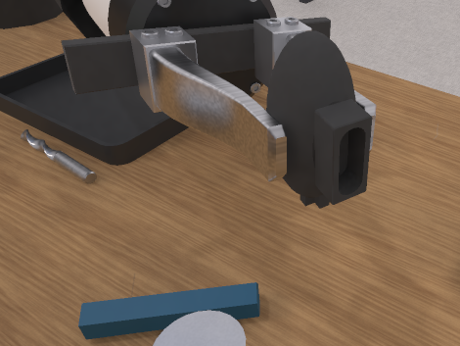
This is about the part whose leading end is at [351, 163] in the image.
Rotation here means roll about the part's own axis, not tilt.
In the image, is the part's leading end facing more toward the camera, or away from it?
toward
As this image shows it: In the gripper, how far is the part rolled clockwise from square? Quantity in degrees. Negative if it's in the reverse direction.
-6
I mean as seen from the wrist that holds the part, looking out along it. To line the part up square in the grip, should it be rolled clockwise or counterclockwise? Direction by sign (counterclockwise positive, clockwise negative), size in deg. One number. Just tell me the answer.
6
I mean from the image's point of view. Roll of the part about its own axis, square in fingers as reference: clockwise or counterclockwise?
counterclockwise
